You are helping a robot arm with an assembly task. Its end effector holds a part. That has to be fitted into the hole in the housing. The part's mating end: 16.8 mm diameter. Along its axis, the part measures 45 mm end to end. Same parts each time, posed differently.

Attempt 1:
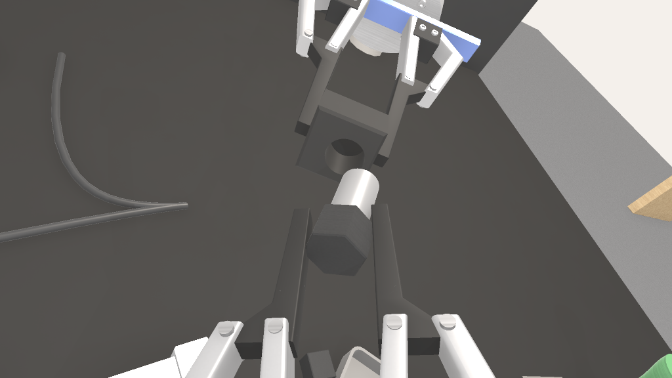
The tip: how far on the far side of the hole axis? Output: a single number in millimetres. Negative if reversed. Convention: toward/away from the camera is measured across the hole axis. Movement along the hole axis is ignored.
+1.1
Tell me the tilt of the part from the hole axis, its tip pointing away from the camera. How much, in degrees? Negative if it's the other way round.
-9

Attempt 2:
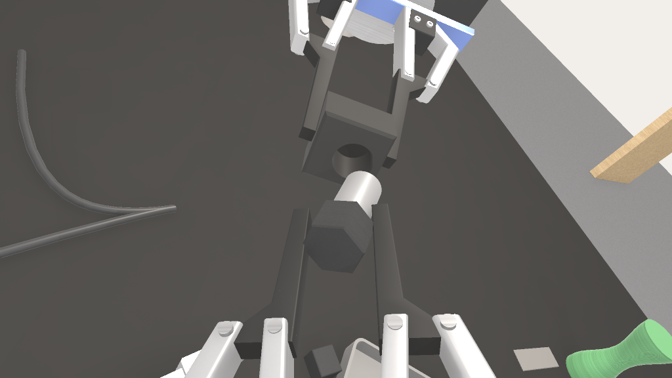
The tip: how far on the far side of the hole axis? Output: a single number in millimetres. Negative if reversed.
+4.1
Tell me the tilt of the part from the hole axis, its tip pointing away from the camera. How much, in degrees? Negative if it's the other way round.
+2

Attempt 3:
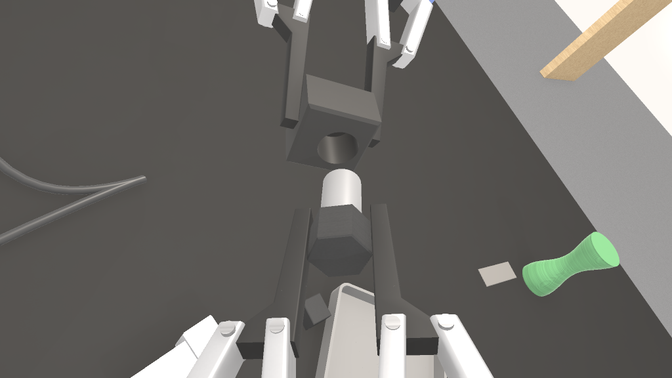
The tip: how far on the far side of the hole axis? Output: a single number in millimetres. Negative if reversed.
+4.7
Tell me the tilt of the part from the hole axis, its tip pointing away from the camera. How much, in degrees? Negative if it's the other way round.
+9

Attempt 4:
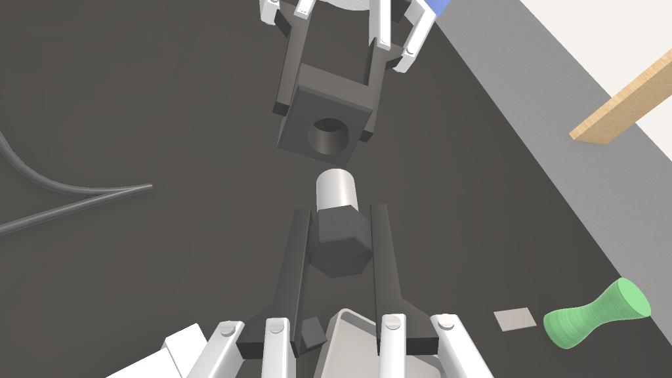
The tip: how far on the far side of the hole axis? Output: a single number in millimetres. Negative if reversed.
+12.9
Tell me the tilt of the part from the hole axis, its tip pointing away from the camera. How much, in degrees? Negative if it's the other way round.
-1

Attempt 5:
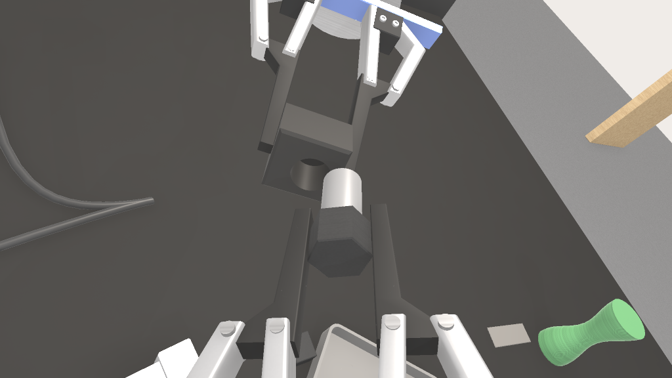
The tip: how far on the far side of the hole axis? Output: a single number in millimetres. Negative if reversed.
-7.1
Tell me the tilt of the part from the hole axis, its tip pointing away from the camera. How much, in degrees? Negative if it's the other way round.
-1

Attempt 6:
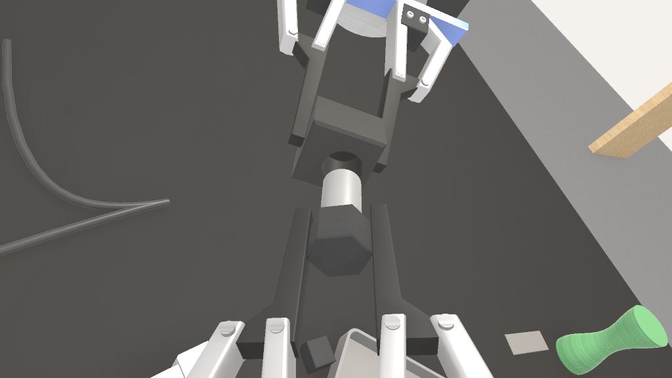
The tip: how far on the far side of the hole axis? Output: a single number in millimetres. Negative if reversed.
0.0
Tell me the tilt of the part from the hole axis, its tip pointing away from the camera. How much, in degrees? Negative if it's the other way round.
0

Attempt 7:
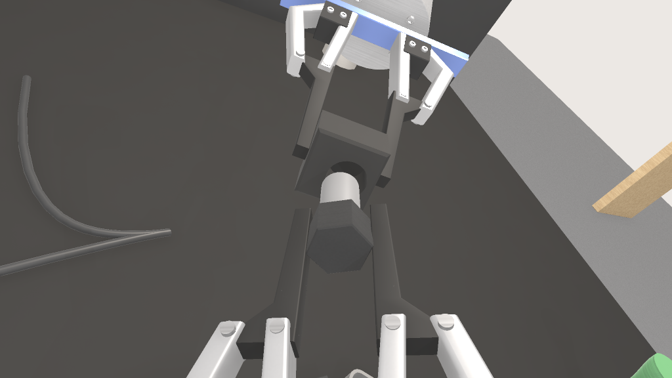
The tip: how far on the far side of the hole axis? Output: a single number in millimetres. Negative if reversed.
+0.2
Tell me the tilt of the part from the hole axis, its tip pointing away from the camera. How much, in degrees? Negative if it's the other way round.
-1

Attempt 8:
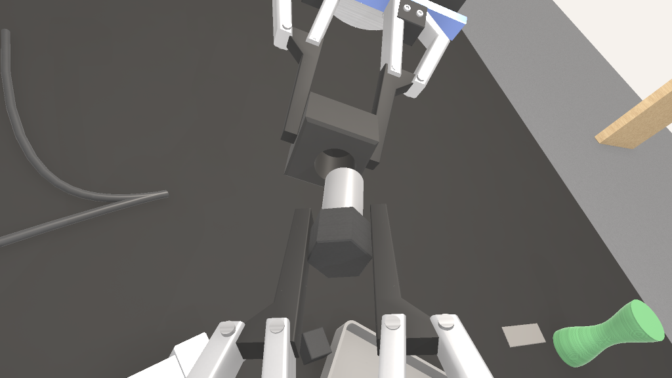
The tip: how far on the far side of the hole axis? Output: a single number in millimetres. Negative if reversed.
-0.6
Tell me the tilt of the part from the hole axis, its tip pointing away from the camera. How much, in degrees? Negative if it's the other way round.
-2
